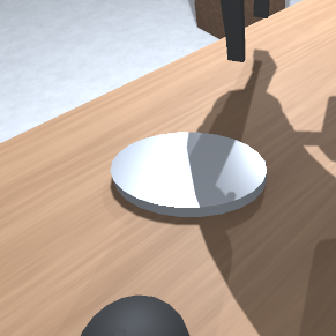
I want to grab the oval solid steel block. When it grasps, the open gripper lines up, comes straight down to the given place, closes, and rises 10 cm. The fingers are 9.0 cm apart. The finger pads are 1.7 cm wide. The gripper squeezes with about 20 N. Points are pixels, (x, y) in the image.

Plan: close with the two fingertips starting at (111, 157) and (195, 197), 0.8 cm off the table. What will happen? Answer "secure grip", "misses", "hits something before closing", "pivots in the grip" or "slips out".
hits something before closing
